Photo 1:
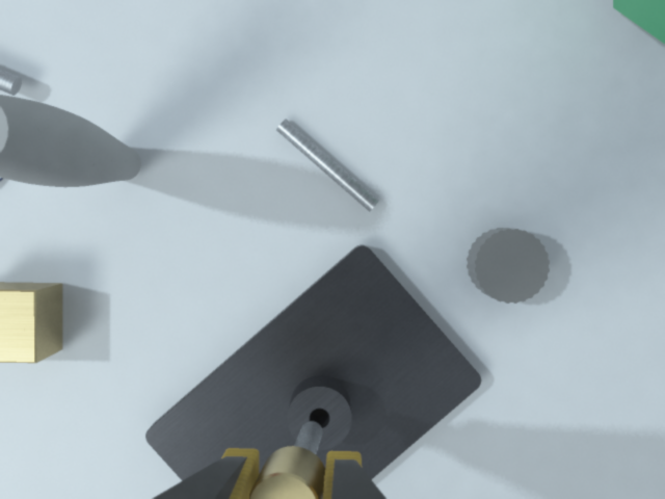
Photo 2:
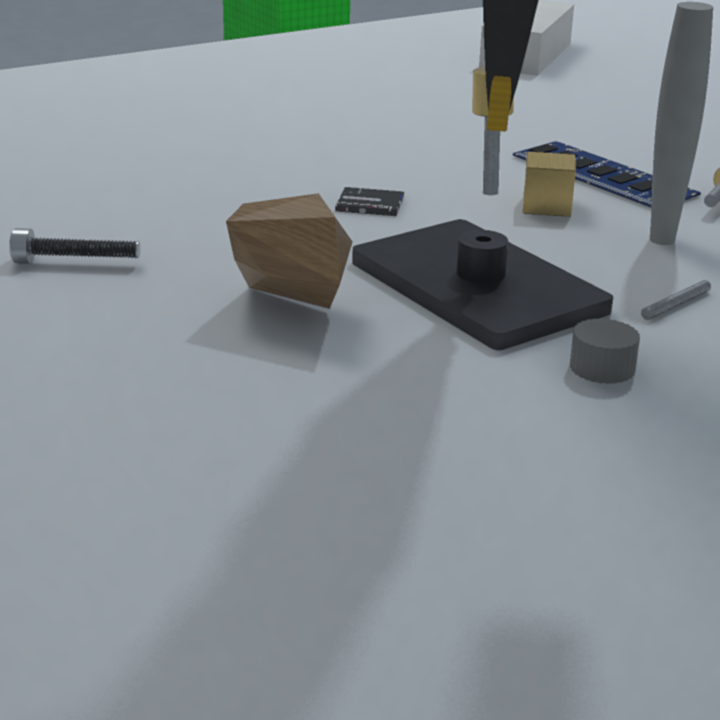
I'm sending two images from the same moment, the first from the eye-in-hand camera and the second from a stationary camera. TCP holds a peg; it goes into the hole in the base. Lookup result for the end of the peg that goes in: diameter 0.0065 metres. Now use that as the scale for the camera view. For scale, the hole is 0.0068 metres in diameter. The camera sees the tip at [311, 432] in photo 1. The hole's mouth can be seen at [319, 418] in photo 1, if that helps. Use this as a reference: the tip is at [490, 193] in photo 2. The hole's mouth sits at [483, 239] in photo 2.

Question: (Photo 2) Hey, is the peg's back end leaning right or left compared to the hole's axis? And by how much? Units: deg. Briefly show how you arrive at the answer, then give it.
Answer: Tip at [490, 193]
20 mm back along its center line: [491, 145]
If it were straight, that would be at [493, 146]
The difference has a component of 2.2 px left
At about 2.49 px/mm, that's 2.2 / 2.49 = 0.9 mm
Its back end leans asin(0.9 / 20) = 3° that way, so its tip points right
Answer: 3° left
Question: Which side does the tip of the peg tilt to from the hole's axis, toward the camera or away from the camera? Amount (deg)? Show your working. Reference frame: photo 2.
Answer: If it were straight, the peg would be seen about 69° from end-on
It's seen about 75° from end-on
Its back end leans 75 - 69 = 6° away from the camera, so its tip points toward the camera
Answer: 6° toward
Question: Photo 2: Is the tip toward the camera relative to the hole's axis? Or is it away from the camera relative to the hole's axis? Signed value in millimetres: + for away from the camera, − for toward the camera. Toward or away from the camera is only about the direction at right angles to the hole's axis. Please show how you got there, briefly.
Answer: Photo 2: tip at [490, 193], hole at [483, 239]
Photo 1: tip at [311, 432], hole at [319, 418]
Let g be the gap along the axis, d the offset away from photo 2's camera, and s the offset to the right in photo 2
s ≈ 1.6 mm
In photo 2 it looks 18.8 mm out along the axis: 0.92 g + 0.38 d = 18.8
In photo 1 it looks -2.1 mm across the axis (right is positive): -1.0 d - 0.05 s = -2.1
Solving: g = 19.6 mm, d = 2.0 mm
Answer: 2.0
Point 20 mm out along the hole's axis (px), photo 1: [318, 438]
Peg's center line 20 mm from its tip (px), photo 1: [302, 458]
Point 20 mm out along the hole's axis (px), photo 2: [486, 193]
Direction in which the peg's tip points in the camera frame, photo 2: [0.01, 0.93, 0.38]
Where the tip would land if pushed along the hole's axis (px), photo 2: [487, 237]
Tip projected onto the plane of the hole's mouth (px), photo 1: [313, 413]
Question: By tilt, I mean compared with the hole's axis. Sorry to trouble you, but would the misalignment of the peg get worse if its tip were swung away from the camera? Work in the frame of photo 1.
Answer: No
